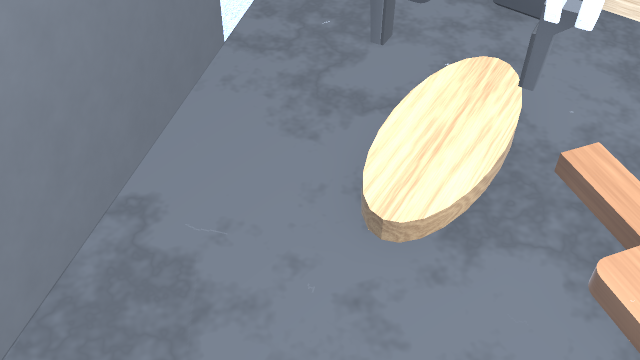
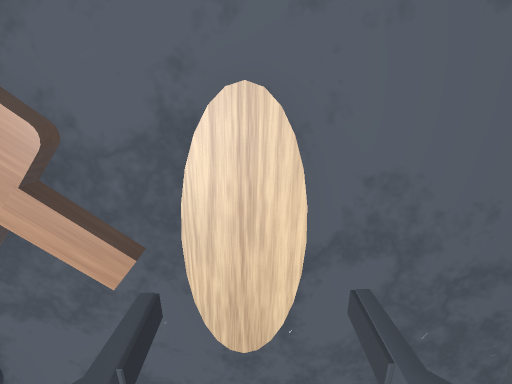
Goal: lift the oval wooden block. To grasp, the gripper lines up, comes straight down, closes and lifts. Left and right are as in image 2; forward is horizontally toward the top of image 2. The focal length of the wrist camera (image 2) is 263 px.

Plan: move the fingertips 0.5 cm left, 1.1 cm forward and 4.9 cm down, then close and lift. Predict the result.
It's held firmly, and lifts cleanly.
